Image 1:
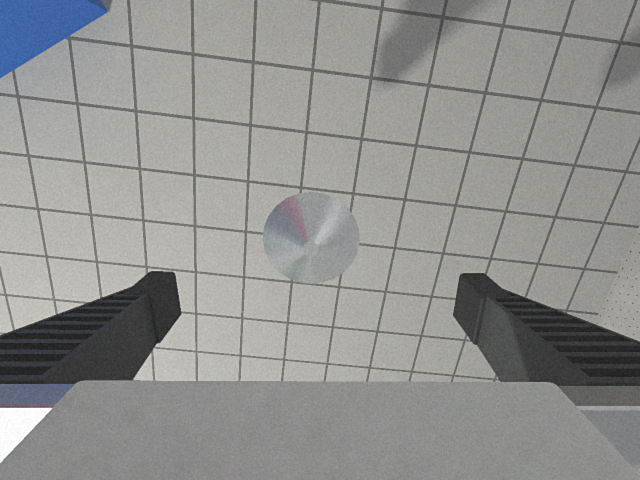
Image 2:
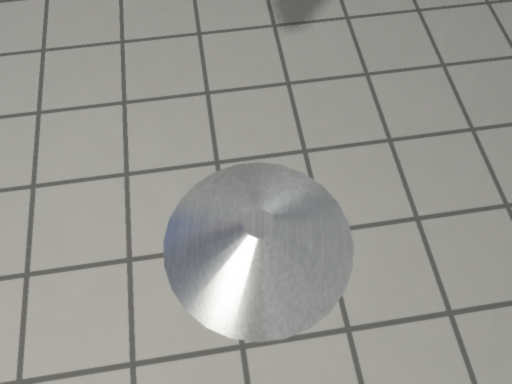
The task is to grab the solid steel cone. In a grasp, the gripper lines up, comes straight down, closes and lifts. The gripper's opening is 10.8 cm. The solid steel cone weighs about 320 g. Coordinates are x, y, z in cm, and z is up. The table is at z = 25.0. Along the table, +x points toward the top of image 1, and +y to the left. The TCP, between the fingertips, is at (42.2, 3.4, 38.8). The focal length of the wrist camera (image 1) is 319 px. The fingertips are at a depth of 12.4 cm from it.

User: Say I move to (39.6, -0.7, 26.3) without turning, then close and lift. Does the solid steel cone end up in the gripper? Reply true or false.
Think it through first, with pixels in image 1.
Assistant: Open fingertips: (301, 245) and (438, 246)
Their height above the table: 1.3 cm
Way in: a finger hits the solid steel cone at (300, 248).
Answer: false

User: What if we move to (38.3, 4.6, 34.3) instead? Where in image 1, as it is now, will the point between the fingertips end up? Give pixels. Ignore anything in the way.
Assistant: (297, 315)

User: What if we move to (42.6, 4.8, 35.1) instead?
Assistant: (289, 250)
